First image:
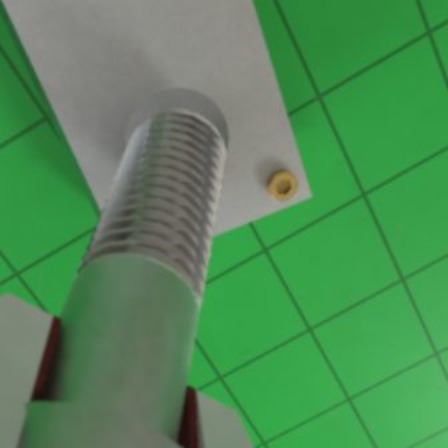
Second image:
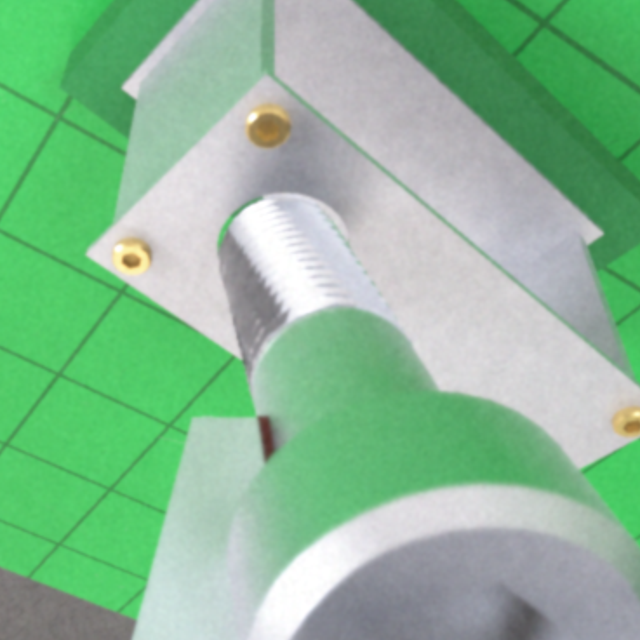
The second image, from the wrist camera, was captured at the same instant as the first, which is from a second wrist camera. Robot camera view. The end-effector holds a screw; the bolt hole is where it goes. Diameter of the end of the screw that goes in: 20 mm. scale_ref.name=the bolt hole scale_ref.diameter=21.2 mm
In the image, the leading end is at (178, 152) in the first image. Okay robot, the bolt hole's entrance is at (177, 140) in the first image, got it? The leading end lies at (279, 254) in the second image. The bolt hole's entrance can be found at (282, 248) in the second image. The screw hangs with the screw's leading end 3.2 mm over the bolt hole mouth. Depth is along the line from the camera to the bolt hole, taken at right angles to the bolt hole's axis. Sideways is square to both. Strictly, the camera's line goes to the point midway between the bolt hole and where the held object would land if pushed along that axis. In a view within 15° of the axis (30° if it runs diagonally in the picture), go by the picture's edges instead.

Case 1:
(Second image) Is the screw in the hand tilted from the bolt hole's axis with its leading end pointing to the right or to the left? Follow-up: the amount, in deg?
8° left

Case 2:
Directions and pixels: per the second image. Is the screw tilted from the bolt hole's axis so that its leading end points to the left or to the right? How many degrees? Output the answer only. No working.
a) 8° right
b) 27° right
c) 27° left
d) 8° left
d

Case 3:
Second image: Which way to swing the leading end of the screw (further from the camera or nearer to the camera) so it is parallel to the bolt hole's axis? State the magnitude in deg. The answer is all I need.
18° nearer

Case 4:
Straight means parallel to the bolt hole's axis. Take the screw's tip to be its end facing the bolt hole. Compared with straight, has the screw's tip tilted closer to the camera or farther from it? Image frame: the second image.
Farther from the camera.

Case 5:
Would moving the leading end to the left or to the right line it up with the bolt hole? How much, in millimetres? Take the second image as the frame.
0.5 mm right

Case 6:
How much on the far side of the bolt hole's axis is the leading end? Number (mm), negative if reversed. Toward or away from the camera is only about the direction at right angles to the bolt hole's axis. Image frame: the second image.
-1.3

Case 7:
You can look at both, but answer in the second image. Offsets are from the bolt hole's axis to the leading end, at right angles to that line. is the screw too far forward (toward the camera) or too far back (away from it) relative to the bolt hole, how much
too far forward, 1.3 mm

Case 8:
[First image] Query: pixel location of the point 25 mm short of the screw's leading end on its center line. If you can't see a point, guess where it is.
(158, 222)

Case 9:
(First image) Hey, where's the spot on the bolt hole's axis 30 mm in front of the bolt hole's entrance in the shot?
(198, 187)

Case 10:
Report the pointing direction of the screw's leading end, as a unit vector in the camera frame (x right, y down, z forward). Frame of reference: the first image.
[0.14, -0.64, 0.76]

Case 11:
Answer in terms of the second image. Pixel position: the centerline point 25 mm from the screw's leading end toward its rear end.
(305, 314)

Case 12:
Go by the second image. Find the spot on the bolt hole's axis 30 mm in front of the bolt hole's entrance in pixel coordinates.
(284, 379)

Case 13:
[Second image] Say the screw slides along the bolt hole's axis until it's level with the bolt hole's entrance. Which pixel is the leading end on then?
(279, 241)

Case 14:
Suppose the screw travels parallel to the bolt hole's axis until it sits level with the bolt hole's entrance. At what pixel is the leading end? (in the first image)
(176, 147)

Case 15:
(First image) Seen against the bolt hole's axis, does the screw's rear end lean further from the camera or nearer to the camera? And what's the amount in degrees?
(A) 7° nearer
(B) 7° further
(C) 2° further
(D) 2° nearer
B

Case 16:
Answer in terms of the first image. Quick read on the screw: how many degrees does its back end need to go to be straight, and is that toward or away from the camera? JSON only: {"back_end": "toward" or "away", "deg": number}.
{"back_end": "toward", "deg": 7}
